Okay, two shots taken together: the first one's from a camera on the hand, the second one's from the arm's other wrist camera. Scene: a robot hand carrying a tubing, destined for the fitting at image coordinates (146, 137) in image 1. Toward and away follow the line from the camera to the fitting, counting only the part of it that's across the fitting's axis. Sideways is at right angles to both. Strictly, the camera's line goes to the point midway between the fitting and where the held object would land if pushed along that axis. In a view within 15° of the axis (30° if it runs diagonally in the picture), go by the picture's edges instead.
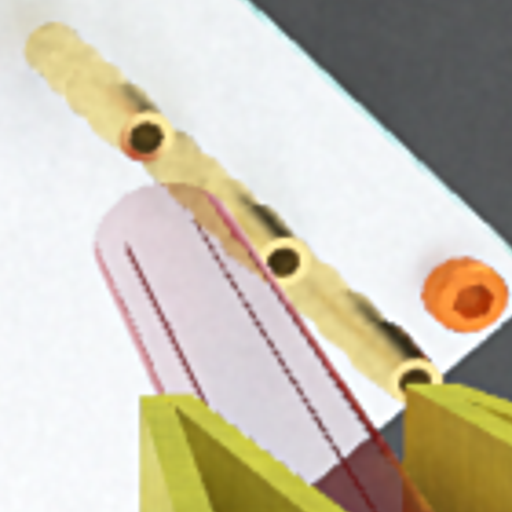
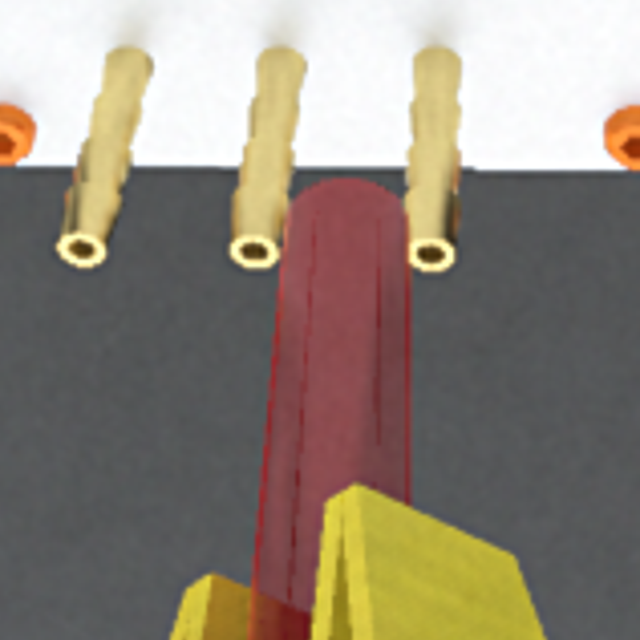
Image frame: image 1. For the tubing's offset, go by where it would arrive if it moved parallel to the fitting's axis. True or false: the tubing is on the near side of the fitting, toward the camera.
False

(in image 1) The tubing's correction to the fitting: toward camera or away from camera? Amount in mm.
Toward camera, 6.3 mm.

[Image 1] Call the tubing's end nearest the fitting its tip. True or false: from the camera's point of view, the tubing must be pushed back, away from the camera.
False

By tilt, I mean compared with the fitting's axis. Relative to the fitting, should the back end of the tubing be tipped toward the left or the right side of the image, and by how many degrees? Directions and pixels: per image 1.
Toward the right side, 7.2 degrees
